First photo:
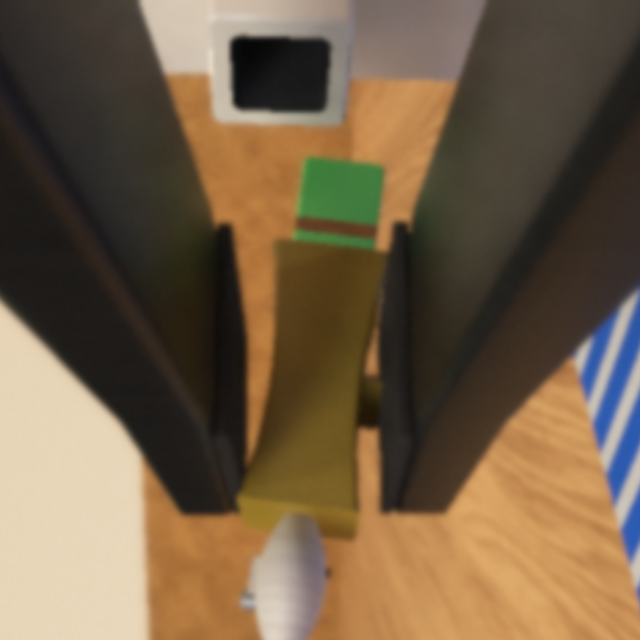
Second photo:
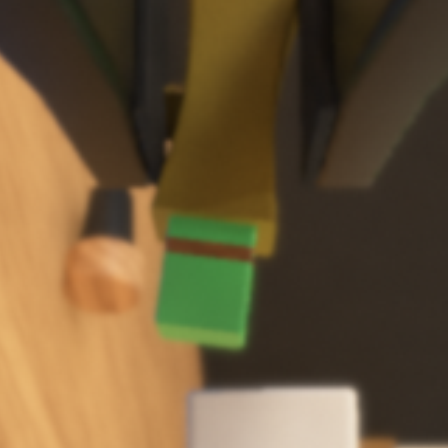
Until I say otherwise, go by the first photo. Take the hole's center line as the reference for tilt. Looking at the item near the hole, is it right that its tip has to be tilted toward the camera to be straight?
No
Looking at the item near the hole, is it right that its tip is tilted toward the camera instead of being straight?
Yes
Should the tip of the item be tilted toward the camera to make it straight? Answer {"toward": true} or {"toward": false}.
{"toward": false}
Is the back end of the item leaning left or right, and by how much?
Left, 8°
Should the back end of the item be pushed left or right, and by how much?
Right, 8°
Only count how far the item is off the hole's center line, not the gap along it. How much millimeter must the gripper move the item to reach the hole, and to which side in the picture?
7.8 mm to the left
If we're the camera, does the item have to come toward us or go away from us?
toward us
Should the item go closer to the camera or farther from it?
Closer
